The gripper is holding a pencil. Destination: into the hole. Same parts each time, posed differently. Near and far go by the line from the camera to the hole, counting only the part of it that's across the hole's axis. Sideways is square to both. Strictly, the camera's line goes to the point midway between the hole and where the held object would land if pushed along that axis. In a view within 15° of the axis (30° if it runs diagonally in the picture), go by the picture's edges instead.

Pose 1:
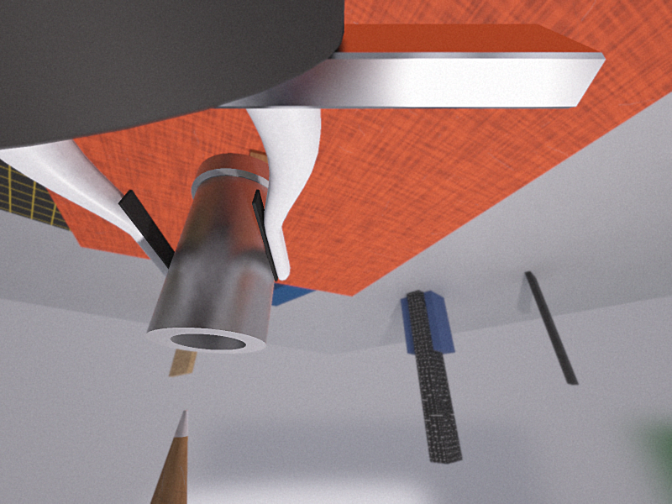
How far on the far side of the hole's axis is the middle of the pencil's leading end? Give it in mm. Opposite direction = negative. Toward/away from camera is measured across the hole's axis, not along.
14

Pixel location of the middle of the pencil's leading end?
(185,410)

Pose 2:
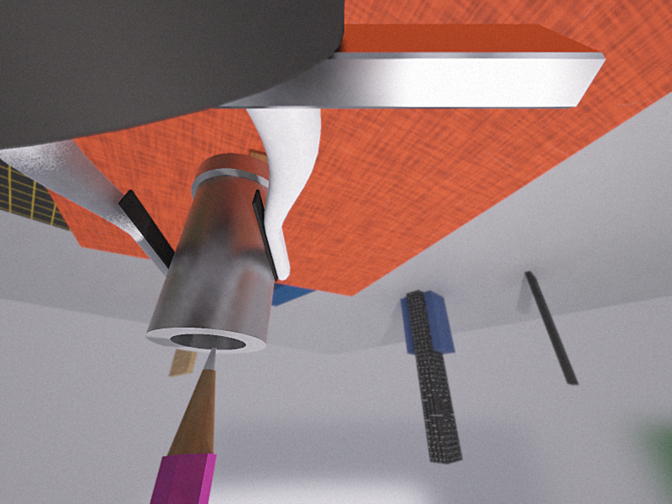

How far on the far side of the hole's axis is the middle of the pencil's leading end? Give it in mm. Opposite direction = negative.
5

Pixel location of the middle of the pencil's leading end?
(214,348)

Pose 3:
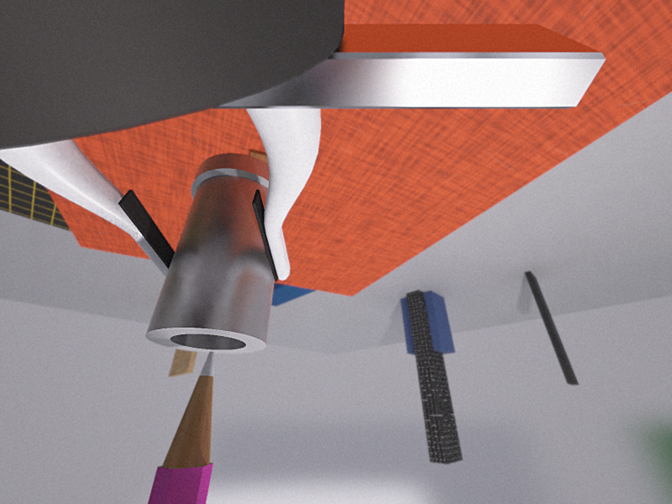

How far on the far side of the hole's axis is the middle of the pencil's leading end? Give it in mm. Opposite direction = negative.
2

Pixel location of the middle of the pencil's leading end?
(211,351)

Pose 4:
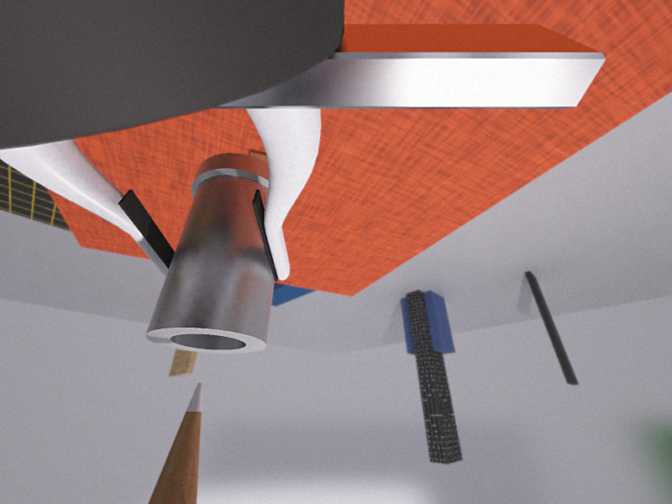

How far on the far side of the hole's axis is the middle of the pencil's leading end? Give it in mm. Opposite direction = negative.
0

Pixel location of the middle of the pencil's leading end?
(200,383)

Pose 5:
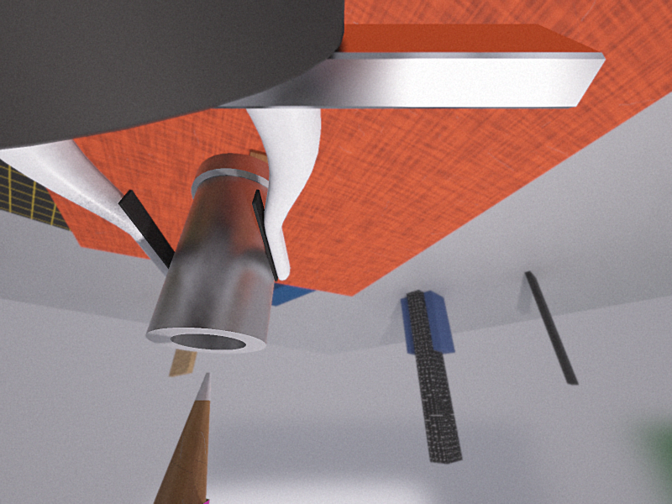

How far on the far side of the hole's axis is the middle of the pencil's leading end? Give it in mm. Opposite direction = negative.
-2

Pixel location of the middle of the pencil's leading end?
(208,372)
